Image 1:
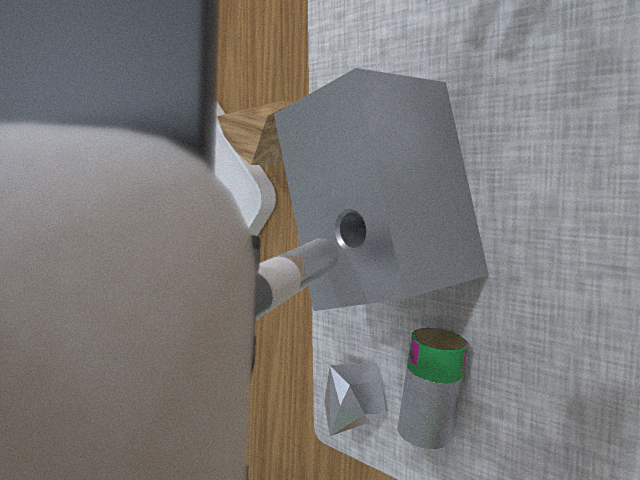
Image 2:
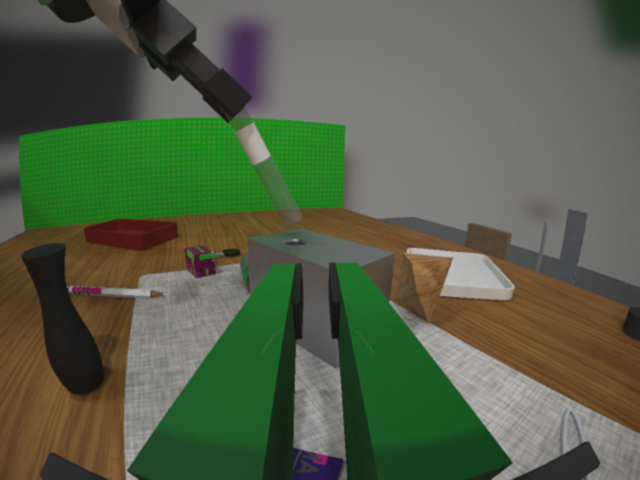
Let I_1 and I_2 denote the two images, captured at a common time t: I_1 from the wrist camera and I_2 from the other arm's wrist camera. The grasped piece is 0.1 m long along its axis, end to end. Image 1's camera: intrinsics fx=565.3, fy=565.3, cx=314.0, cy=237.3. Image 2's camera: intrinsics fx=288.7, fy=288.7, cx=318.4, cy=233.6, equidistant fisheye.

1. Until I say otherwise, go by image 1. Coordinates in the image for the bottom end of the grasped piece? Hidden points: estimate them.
(322, 254)
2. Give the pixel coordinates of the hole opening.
(350, 230)
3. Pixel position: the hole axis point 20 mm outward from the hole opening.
(314, 235)
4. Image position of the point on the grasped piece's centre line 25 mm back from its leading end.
(303, 265)
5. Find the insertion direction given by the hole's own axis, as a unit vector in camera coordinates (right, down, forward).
[0.72, -0.10, 0.68]
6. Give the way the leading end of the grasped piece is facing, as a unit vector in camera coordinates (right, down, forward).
[0.28, -0.12, 0.95]
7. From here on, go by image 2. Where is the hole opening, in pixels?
(295, 241)
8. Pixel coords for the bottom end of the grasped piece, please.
(294, 221)
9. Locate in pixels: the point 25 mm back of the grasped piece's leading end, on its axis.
(278, 191)
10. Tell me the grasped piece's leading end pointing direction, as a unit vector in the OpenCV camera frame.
[0.41, 0.79, 0.45]
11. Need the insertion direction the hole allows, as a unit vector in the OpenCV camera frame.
[-0.03, 0.97, 0.24]
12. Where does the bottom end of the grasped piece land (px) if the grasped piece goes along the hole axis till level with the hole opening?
(294, 238)
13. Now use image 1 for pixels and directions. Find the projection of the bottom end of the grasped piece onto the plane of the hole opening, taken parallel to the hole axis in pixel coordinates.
(344, 251)
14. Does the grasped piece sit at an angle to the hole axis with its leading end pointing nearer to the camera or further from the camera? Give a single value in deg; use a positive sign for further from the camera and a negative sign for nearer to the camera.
30
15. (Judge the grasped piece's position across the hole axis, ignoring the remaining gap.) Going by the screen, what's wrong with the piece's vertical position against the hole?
It's low
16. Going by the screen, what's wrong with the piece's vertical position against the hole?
It's low
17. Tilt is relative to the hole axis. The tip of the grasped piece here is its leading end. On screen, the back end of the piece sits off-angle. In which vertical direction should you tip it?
Up
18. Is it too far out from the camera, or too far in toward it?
Too far out from the camera, 4.8 mm.
